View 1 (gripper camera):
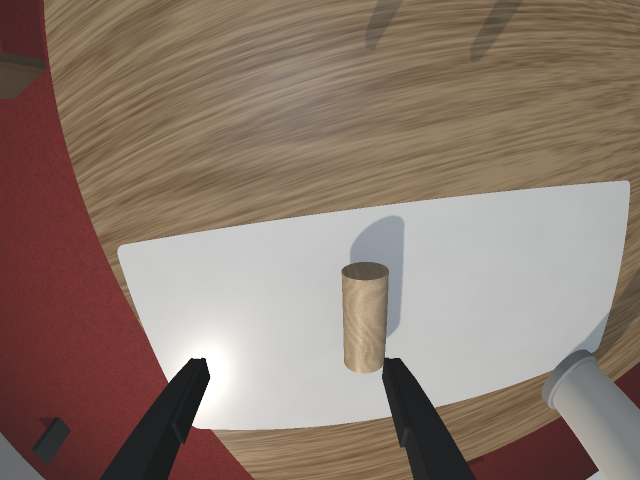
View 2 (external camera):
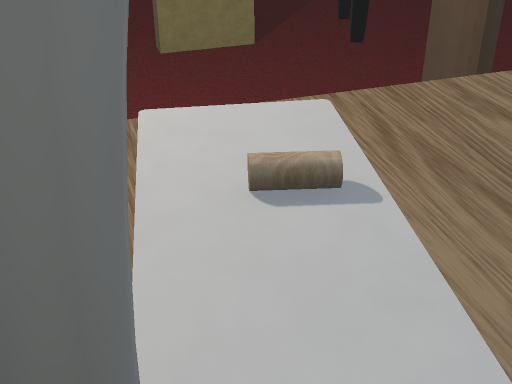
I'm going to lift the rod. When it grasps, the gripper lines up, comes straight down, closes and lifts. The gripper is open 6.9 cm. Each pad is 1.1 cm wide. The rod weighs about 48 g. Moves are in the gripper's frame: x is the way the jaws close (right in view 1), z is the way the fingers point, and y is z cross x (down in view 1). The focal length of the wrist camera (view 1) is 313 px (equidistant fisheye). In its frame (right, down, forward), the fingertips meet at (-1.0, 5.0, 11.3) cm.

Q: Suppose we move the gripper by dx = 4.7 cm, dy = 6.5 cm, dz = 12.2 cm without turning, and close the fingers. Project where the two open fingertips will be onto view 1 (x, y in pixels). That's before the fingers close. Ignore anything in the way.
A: (321, 332) and (404, 328)

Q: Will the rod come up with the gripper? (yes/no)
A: yes

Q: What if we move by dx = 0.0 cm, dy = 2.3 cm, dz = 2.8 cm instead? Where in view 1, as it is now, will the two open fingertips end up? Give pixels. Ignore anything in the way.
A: (232, 367) and (368, 367)

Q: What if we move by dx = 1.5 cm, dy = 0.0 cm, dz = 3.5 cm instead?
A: (258, 323) and (399, 320)

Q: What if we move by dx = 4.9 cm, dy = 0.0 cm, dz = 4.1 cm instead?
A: (327, 316) and (456, 308)

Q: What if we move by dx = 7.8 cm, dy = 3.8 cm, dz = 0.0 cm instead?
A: (394, 426) and (517, 402)

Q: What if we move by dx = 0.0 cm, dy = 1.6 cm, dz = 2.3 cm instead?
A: (227, 362) and (371, 361)

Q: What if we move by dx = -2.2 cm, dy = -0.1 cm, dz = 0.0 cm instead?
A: (159, 360) and (325, 368)

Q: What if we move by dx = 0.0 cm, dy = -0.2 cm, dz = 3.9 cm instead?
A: (229, 315) and (368, 314)

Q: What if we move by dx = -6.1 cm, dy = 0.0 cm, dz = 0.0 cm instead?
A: (92, 352) and (226, 368)
